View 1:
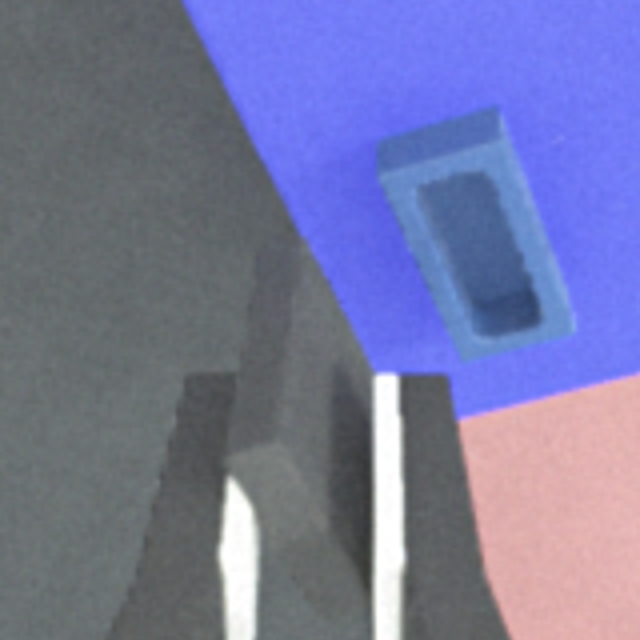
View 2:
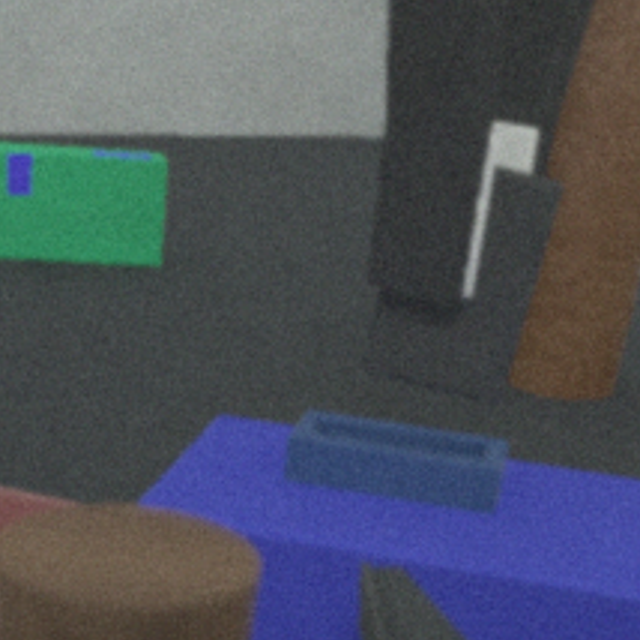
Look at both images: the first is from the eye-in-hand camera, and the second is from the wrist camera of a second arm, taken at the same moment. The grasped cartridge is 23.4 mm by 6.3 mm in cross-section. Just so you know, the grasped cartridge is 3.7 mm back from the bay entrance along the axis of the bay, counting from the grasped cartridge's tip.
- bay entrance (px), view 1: (481, 260)
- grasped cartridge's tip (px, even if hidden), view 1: (320, 315)
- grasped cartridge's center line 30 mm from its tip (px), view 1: (304, 499)
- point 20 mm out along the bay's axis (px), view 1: (496, 386)
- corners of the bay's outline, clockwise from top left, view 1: (409, 190), (485, 168), (547, 326), (477, 345)
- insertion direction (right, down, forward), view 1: [-0.01, -0.57, 0.82]
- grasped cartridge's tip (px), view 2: (430, 383)
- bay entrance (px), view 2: (400, 437)
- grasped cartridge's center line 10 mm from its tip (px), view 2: (446, 324)
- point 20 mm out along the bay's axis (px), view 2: (417, 308)
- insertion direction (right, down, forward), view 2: [-0.08, 0.92, 0.39]
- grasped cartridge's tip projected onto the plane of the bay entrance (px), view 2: (427, 405)
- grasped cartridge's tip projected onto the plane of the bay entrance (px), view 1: (321, 294)

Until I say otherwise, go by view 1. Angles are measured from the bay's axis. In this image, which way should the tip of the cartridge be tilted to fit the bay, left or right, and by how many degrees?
Left, 2 degrees

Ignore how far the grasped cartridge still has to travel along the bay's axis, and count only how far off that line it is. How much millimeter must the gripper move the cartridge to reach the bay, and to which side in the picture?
19.3 mm to the right

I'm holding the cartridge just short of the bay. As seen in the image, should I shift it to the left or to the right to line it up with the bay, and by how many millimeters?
To the right, 19.3 mm

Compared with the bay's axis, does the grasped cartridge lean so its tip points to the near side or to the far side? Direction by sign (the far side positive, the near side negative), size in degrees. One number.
7

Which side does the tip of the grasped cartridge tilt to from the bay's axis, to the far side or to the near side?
far side

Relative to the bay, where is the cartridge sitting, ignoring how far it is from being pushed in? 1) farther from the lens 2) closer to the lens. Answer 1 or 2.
1

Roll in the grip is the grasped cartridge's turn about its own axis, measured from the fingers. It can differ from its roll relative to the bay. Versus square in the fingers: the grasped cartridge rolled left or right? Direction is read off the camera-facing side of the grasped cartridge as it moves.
left

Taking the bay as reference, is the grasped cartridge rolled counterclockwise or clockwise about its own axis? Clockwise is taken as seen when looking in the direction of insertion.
counterclockwise
